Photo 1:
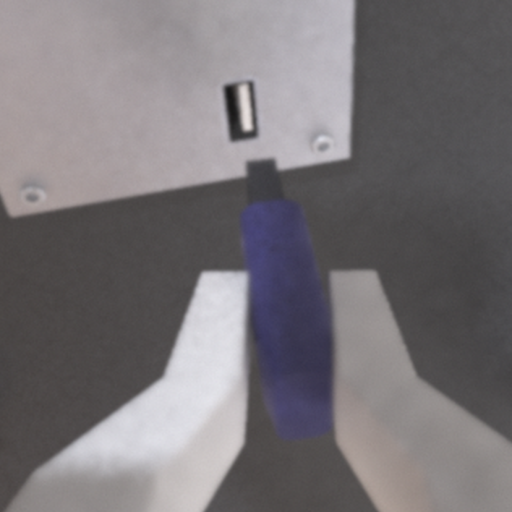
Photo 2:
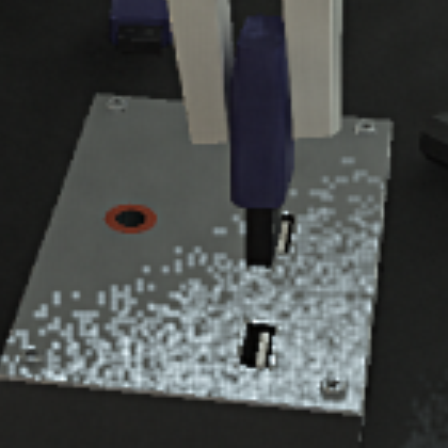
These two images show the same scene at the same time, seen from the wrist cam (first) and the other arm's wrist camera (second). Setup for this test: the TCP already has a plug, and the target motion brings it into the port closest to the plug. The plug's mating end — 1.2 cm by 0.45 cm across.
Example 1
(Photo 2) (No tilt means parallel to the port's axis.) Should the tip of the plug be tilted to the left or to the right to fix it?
The tip should be tilted to the left.
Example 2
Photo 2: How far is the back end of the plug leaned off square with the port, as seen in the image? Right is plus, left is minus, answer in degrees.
-2°
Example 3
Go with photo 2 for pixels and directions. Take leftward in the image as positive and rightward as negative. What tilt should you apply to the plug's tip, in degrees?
2°
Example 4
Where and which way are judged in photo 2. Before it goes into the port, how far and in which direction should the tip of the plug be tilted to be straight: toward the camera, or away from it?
6° away from the camera
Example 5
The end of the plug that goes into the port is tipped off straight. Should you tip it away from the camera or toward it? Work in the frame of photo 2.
away
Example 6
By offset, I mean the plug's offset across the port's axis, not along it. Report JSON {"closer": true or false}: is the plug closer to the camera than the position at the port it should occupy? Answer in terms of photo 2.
{"closer": false}
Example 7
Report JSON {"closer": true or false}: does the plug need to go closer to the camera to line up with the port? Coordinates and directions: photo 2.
{"closer": true}
